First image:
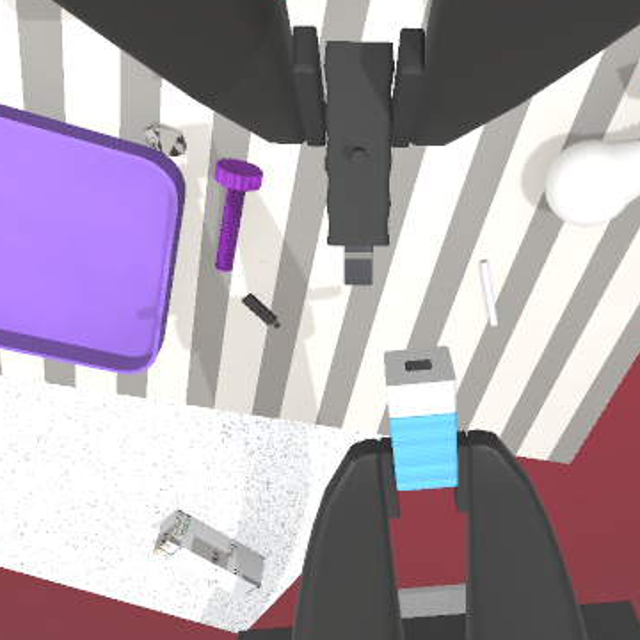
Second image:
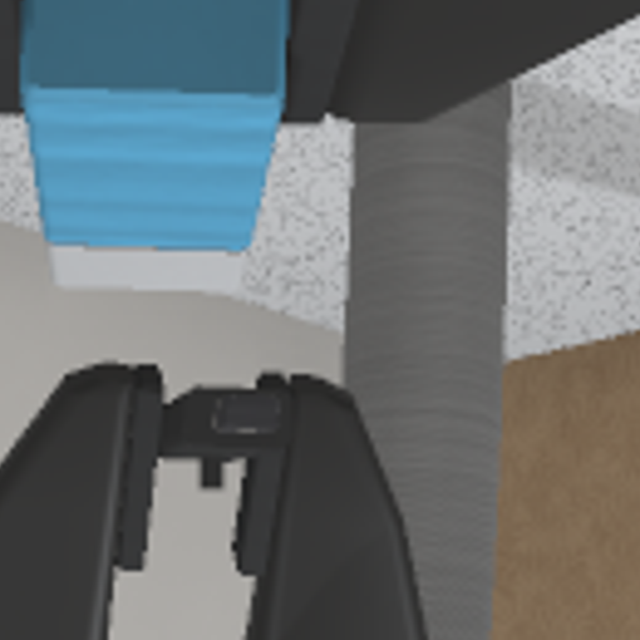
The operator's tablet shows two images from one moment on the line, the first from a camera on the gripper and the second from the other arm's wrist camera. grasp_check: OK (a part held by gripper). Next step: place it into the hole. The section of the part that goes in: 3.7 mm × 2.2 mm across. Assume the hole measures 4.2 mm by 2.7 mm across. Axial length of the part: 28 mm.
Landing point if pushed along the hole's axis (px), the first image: (372, 396)
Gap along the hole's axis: 19.4 mm
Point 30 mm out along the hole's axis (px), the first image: (406, 182)

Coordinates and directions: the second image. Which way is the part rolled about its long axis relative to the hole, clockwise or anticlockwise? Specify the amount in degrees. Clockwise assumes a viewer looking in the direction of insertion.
0 degrees

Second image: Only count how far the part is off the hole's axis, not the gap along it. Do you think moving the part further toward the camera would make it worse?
Yes

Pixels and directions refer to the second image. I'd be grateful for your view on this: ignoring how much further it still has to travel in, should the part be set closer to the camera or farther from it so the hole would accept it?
farther
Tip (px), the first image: (358, 282)
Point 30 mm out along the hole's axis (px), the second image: (143, 356)

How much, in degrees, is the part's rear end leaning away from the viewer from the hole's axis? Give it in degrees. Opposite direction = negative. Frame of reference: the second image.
8
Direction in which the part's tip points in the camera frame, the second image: [0.12, 0.04, -0.99]
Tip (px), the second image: (253, 411)
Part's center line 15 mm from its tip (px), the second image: (216, 426)
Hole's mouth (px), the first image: (418, 365)
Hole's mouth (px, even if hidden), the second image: (148, 209)
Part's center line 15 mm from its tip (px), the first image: (358, 164)
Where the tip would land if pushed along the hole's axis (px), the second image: (280, 328)
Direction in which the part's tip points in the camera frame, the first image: [-0.02, 0.92, 0.39]

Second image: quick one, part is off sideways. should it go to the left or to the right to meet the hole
to the left
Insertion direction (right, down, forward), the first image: [0.09, 0.84, 0.53]

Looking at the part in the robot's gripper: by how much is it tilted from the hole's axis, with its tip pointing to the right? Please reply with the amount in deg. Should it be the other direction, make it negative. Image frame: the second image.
8

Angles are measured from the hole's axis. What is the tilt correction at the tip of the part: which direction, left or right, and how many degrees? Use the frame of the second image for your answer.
Left, 8°

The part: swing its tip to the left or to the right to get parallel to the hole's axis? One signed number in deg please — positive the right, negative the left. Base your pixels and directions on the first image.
6

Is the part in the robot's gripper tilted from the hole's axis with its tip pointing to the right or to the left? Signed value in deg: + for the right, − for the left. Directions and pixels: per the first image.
-6

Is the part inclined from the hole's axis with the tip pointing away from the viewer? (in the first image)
No

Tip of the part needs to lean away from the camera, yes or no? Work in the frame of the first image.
Yes

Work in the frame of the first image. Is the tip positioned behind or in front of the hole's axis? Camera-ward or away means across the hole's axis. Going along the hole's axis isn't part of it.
In front

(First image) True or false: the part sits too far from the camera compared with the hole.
False
